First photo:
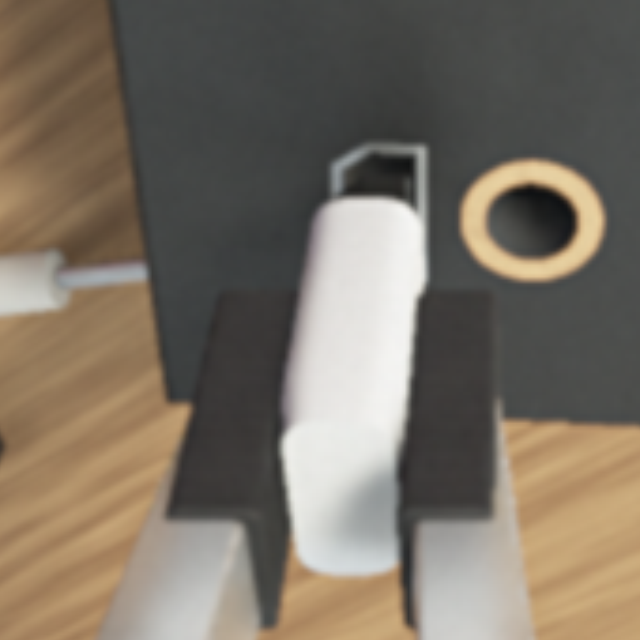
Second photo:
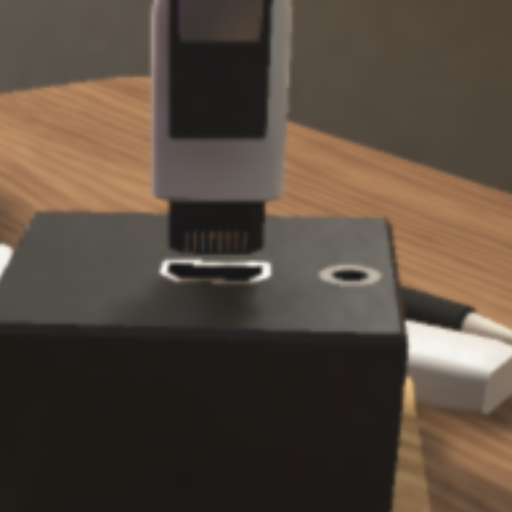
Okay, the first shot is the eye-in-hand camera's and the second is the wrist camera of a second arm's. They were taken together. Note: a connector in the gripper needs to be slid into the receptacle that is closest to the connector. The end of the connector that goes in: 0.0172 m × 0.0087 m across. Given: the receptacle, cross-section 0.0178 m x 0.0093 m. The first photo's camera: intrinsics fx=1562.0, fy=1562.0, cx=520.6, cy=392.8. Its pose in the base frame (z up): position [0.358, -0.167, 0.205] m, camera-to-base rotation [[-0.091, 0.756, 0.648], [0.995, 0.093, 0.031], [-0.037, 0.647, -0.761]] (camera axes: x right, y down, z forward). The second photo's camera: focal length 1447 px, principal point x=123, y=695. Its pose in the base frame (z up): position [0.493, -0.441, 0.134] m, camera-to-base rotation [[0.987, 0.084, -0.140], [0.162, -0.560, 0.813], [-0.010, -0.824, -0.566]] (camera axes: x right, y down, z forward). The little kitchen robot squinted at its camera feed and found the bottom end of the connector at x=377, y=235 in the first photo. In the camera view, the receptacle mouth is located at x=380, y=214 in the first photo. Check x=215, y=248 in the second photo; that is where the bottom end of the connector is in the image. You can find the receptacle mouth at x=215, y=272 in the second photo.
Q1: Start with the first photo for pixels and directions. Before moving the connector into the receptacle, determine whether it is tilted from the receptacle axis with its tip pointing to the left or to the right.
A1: Left

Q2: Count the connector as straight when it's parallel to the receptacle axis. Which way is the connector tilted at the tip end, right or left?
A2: Left
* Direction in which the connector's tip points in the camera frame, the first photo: [0.00, -0.65, 0.76]
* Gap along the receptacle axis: 4.4 mm
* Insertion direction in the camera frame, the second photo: [0.01, 0.82, 0.57]
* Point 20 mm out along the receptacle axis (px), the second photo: x=218, y=159
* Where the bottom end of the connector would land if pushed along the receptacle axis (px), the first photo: x=380, y=214
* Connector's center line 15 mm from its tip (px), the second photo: x=217, y=161

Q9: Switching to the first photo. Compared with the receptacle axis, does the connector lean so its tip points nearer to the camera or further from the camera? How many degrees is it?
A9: Further, 0.5°
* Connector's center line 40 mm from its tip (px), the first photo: x=348, y=464

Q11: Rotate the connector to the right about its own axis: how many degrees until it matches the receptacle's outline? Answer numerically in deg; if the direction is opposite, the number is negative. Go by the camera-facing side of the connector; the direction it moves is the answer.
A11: 2.1
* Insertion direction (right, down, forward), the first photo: [0.04, -0.65, 0.76]
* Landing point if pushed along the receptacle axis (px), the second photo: x=215, y=272
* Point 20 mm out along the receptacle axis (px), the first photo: x=361, y=314
